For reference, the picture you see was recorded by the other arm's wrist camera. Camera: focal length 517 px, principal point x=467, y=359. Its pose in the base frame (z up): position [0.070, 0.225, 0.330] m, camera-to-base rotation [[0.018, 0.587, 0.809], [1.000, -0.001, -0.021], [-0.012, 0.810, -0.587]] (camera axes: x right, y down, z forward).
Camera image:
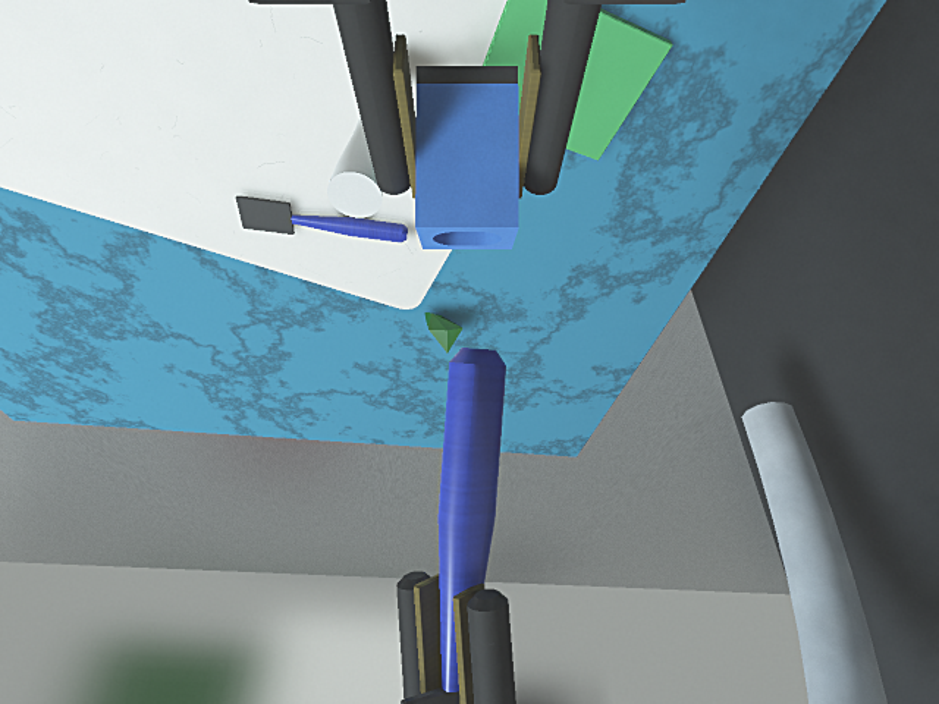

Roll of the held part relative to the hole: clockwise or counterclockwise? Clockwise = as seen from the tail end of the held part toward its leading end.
Clockwise
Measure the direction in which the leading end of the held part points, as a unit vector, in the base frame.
[-0.59, 0.07, -0.80]
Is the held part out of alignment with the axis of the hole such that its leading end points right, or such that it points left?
Right
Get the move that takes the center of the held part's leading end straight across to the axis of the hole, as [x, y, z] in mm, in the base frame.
[-2.0, -3.1, 1.3]
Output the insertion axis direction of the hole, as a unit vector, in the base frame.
[-0.55, 0.00, -0.84]
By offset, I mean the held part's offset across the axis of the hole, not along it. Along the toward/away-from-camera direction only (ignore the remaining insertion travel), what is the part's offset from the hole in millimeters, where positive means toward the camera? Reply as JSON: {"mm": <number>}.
{"mm": -2}
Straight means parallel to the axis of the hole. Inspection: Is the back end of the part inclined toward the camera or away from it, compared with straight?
The back end is inclined 3° away from the camera.
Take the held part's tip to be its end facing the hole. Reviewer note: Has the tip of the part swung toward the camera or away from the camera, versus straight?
The tip has swung 3° toward the camera.
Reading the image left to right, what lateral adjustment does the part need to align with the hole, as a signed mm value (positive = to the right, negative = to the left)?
-3 mm
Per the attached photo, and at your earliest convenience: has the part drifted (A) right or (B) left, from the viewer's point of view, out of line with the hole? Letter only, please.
A
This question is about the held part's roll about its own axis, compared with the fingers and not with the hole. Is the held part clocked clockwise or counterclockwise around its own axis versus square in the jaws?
Counterclockwise
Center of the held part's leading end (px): x=479, y=348
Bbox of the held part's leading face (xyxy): [461, 347, 496, 350]
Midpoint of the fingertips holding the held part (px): x=448, y=584
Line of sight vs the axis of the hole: 74°
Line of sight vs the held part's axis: 89°
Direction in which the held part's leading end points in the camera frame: [0.07, -1.00, -0.01]
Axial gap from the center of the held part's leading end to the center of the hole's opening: 29 mm
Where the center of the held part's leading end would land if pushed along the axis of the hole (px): x=478, y=241
